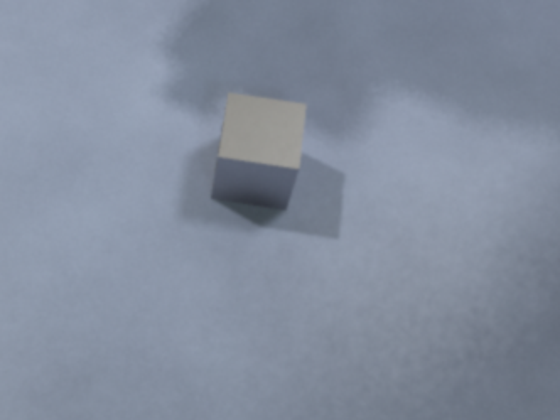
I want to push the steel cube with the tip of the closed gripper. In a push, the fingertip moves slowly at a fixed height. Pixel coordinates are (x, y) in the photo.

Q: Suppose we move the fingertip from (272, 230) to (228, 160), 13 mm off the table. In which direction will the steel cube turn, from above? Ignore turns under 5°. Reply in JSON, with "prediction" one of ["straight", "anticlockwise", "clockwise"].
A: {"prediction": "clockwise"}
